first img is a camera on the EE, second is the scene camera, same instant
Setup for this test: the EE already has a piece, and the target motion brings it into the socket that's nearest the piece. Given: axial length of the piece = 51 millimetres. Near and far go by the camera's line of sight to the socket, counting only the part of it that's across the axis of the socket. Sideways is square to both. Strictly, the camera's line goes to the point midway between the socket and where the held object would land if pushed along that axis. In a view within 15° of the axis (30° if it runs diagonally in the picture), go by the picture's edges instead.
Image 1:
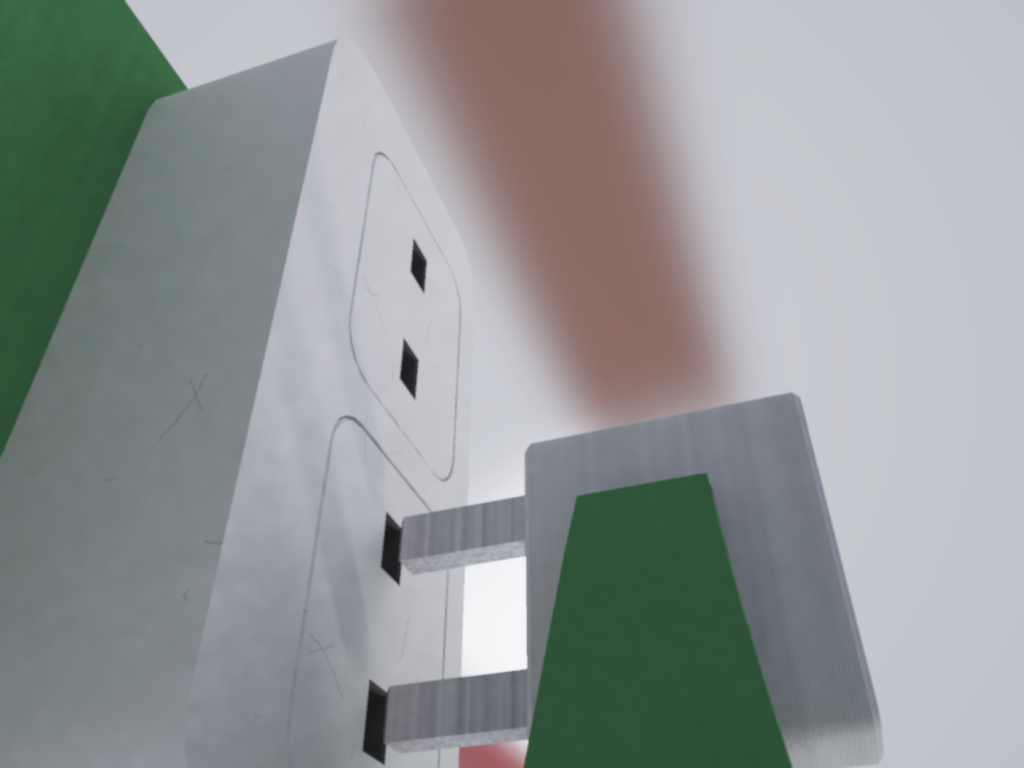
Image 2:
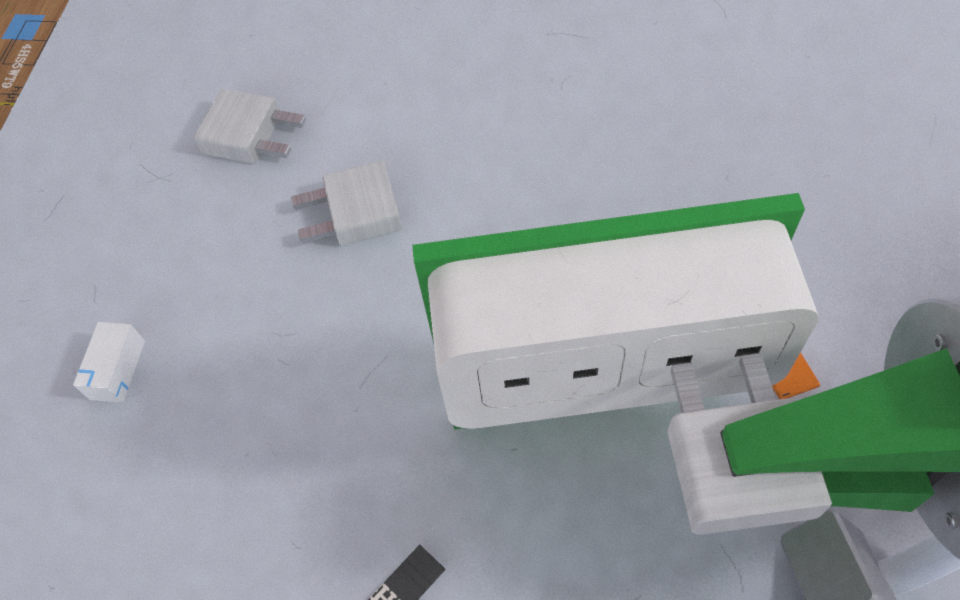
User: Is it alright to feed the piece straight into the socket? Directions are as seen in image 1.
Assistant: Yes. It's lined up and straight, so guide it straight in.

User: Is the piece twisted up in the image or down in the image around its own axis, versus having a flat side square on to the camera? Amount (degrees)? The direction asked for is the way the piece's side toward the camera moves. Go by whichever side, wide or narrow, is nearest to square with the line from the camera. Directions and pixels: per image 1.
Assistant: up, 25.6°
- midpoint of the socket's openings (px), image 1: [385, 629]
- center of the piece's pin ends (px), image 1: [398, 627]
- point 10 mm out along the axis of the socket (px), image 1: [462, 618]
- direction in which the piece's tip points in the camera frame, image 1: [-0.95, 0.20, 0.26]
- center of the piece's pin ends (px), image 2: [715, 360]
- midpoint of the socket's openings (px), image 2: [713, 356]
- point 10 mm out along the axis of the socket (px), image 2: [722, 384]
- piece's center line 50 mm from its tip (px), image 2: [760, 515]
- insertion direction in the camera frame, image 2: [-0.12, -0.85, 0.51]
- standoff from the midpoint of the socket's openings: 1.7 mm
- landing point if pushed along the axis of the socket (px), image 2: [713, 356]
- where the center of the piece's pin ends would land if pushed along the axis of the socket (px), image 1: [385, 629]

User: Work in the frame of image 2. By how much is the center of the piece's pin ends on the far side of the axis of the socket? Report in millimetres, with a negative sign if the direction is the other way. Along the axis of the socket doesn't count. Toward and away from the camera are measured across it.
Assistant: 0.0
